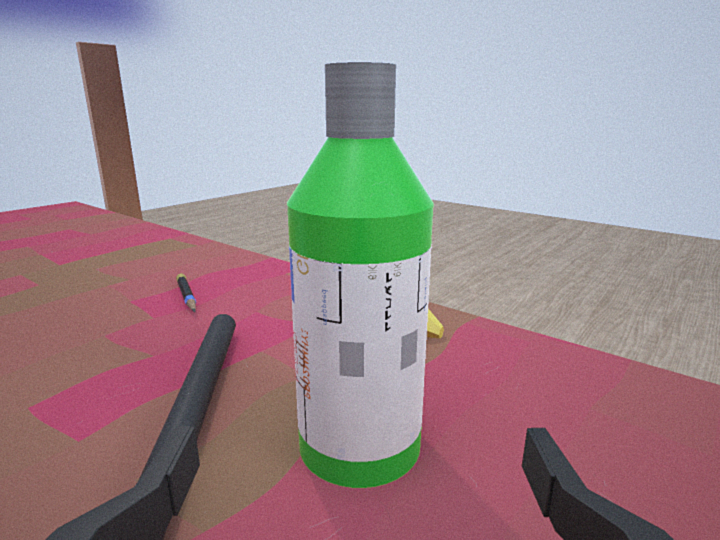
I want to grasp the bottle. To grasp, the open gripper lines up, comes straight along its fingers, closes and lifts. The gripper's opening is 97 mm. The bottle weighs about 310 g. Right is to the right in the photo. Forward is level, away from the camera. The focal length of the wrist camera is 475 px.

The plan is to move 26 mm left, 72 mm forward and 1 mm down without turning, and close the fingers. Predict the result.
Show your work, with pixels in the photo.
Open fingertips: (191, 336) and (411, 337)
Their height above the table: 68 mm
Way in: a finger hits the bottle at (414, 330).
Answer: A finger hits the bottle on the way in.

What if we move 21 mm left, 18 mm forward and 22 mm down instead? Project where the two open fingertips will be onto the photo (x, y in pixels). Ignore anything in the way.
(161, 460) and (438, 461)

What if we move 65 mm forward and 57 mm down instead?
(256, 450) and (464, 451)
